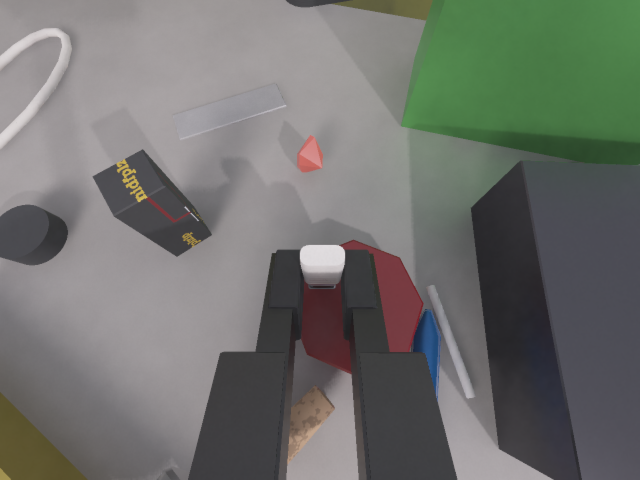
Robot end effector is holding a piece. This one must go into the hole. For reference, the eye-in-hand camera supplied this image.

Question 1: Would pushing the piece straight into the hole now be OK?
Yes. It's lined up and straight, so slide it straight in.
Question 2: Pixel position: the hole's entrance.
[321, 282]
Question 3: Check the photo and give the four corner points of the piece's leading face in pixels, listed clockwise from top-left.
[310, 277], [334, 277], [334, 286], [310, 286]
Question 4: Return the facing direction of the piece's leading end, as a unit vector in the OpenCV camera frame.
[0.01, 0.33, 0.94]
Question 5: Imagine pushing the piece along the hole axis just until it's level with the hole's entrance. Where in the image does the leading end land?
[322, 283]
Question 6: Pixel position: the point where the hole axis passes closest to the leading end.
[321, 281]
